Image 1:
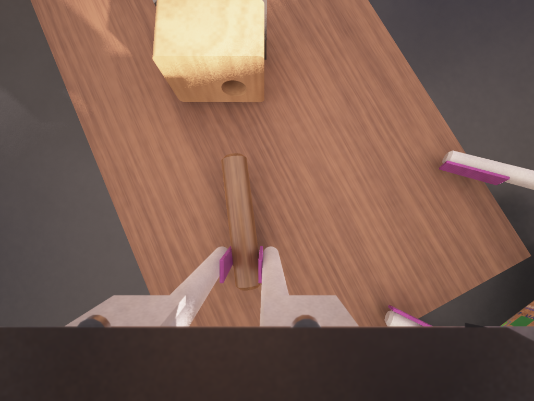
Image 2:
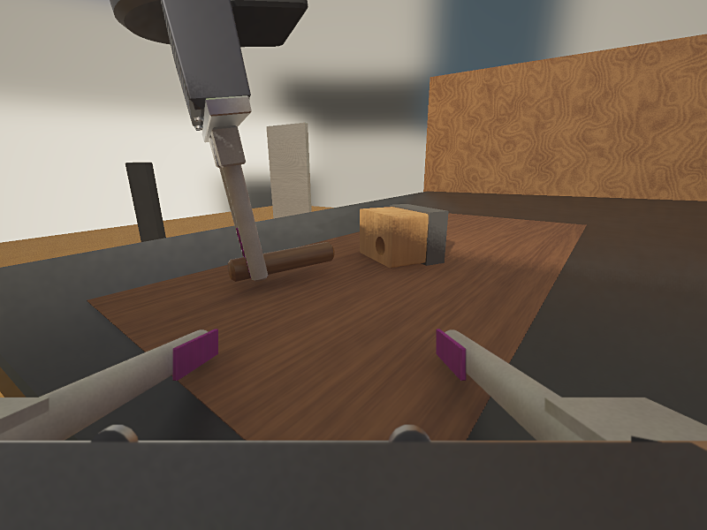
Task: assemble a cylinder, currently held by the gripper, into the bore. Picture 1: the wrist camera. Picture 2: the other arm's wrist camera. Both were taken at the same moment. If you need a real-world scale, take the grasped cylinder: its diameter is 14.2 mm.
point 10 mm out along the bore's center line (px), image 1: x=233, y=104
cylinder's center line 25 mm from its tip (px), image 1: x=239, y=200

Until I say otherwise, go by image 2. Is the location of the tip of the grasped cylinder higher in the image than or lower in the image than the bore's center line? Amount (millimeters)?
higher, 0.7 mm
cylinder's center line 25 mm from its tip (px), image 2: x=299, y=257
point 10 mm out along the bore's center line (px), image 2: x=368, y=247
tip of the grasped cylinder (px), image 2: x=331, y=251

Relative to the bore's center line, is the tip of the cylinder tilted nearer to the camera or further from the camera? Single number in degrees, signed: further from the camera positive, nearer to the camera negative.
7

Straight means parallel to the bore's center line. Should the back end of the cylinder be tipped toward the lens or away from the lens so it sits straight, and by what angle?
Away from the lens, 7°
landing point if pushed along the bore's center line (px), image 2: x=380, y=245
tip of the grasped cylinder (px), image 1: x=233, y=156
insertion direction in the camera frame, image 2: [0.91, -0.13, 0.40]

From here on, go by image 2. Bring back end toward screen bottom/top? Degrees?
Toward screen top, 4°

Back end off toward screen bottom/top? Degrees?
Toward screen bottom, 4°
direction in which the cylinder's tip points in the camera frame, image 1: [-0.13, -0.99, 0.10]
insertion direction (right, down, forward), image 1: [0.00, -0.99, 0.14]
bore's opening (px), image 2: x=380, y=246
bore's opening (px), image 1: x=234, y=88
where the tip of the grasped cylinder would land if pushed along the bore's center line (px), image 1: x=235, y=87
